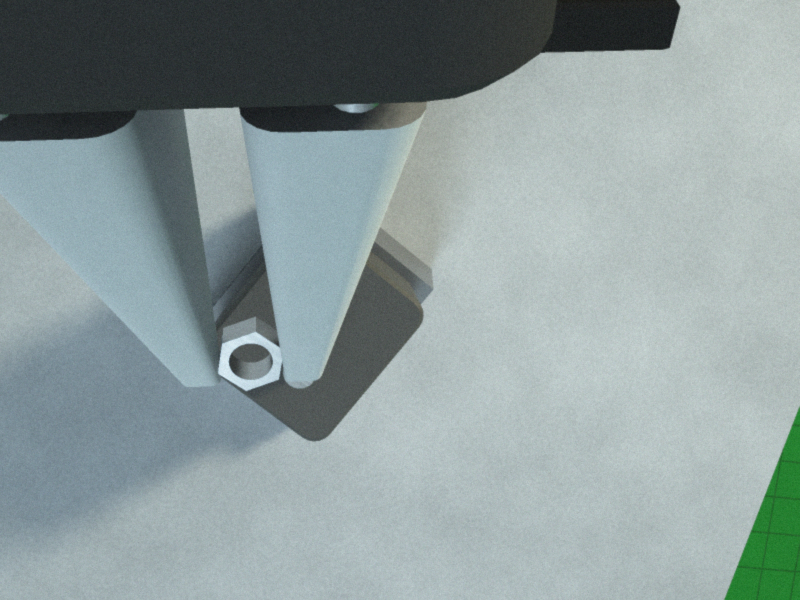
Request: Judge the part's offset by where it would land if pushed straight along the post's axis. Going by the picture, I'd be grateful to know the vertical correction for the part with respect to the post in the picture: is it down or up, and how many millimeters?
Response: Down, 7.4 mm

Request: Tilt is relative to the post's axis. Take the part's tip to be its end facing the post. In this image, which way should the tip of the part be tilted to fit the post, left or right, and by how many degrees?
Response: Right, 4 degrees

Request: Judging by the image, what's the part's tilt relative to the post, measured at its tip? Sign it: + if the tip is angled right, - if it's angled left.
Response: -4°

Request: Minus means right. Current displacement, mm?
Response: 7.4 mm

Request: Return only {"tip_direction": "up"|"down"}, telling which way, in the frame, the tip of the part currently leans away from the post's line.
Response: {"tip_direction": "up"}
